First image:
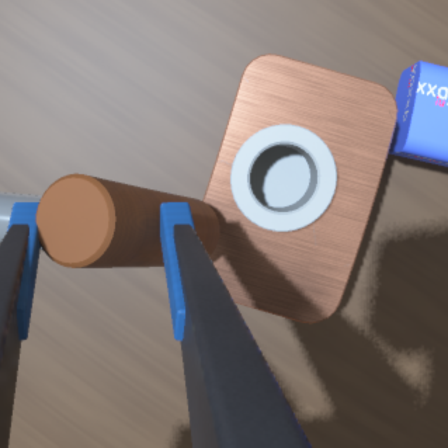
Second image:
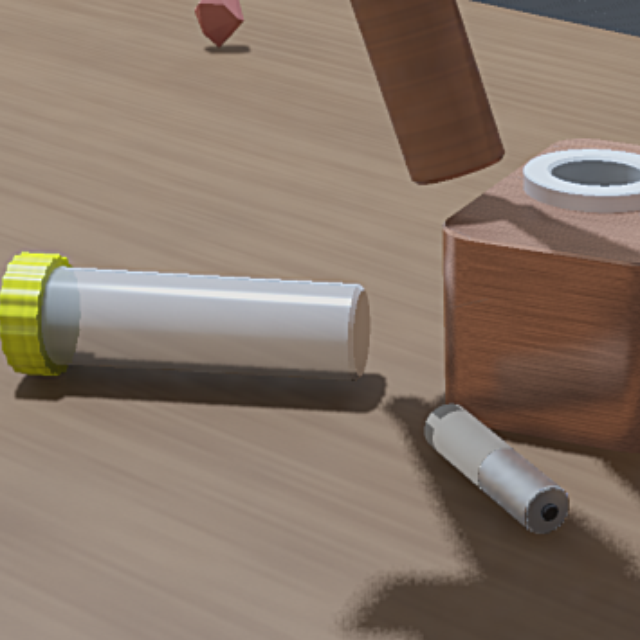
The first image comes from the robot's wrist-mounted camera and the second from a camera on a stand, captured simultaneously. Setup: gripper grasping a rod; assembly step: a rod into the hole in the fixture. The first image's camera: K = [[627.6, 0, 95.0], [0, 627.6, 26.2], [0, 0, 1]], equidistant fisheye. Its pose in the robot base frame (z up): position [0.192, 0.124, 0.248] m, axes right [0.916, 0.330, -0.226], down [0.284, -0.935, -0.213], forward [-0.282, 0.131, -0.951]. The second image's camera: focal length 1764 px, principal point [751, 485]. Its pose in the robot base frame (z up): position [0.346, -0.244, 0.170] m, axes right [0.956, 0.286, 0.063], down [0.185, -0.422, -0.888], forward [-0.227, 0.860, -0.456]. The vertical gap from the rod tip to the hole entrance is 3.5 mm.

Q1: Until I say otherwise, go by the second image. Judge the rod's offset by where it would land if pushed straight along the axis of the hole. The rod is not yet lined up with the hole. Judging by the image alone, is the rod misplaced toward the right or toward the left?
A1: Toward the left
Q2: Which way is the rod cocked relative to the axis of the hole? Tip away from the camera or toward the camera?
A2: toward
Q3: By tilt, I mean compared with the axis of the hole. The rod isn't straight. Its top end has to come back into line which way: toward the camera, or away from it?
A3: toward
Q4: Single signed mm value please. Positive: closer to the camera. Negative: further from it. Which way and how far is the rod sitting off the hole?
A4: 14.3
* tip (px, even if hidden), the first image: [188, 231]
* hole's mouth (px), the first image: [284, 178]
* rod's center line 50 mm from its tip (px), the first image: [107, 224]
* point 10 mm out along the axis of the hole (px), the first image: [286, 178]
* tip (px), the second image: [460, 171]
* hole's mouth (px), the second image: [598, 170]
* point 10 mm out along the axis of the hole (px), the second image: [599, 128]
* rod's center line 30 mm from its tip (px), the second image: [415, 35]
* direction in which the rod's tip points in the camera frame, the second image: [0.27, 0.91, 0.33]
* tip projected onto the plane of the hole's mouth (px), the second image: [460, 186]
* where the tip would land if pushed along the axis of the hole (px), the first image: [189, 230]
